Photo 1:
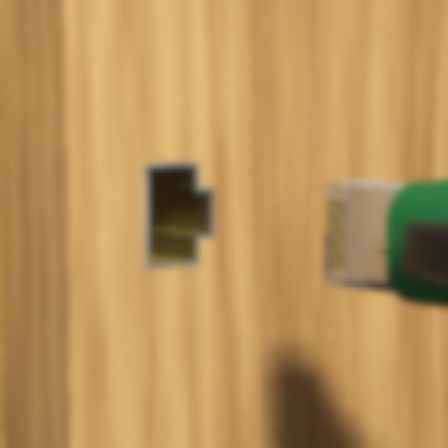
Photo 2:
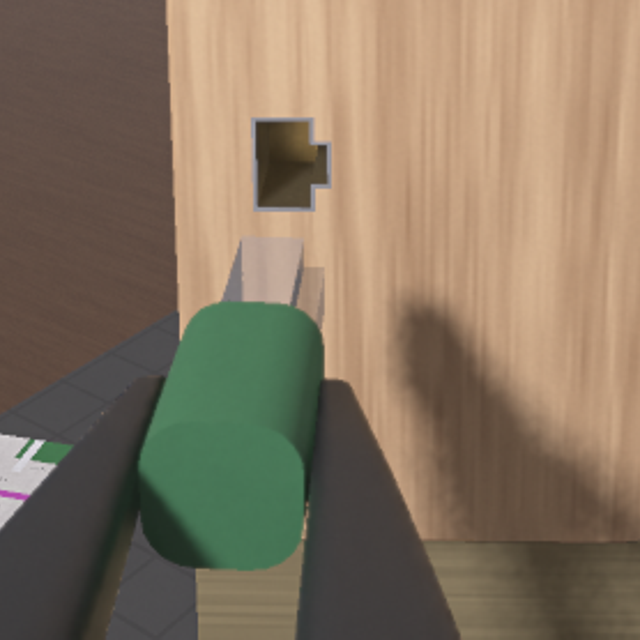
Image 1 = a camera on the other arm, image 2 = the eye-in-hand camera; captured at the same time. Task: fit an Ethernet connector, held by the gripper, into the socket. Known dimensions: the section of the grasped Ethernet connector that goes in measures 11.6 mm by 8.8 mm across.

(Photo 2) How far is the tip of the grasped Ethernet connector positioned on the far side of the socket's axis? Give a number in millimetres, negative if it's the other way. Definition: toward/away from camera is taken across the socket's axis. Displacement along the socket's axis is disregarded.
-1
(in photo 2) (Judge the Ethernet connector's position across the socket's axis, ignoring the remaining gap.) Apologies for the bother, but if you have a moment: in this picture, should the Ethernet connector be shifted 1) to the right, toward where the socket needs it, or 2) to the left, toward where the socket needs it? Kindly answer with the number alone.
2
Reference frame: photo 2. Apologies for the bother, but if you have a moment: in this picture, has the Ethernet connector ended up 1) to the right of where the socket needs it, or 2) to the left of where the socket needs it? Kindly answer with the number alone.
1
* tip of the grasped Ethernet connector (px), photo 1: (347, 231)
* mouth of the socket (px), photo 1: (172, 215)
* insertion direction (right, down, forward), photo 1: [-0.67, -0.08, 0.74]
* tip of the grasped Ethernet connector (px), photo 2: (273, 286)
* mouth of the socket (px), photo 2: (283, 164)
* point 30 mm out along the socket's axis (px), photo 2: (256, 276)
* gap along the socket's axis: 32 mm
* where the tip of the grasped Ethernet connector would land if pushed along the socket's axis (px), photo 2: (298, 164)
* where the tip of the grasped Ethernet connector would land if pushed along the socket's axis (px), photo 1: (185, 213)
